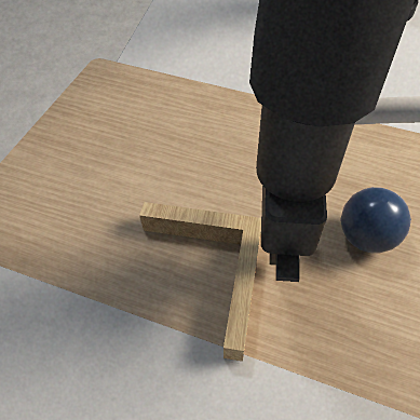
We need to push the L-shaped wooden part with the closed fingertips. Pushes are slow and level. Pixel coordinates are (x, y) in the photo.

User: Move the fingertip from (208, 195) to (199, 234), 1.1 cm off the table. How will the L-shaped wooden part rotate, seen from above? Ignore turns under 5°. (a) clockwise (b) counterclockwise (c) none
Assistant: b
